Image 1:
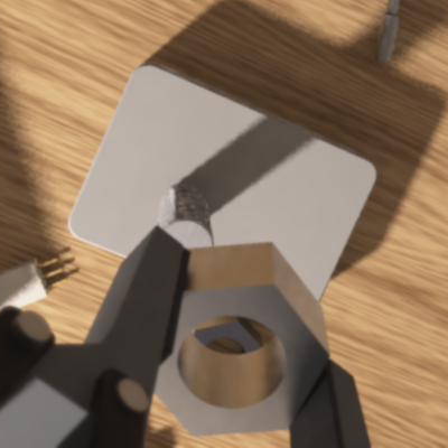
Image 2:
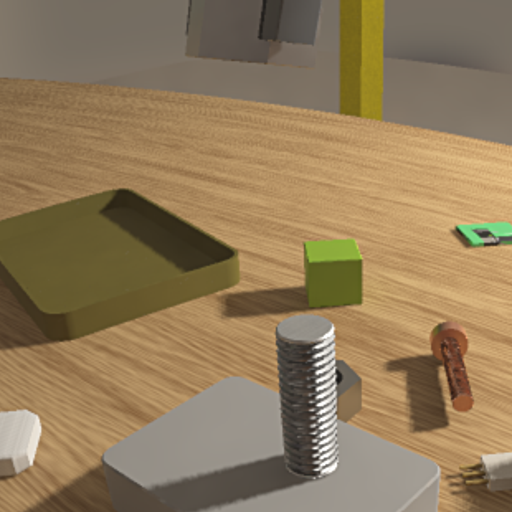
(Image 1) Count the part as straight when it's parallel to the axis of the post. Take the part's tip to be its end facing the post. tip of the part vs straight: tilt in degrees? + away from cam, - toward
-10.0°
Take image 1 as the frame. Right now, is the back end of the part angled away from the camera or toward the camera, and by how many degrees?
Away from the camera, 10.0 degrees
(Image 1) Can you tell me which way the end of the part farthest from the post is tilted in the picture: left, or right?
Left
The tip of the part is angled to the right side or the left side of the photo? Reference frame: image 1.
It is angled to the right side.
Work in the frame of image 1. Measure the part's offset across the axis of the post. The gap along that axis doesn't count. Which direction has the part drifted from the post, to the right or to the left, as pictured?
It has drifted to the right.
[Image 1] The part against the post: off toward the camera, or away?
toward the camera
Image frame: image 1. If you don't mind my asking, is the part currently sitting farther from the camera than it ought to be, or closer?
closer
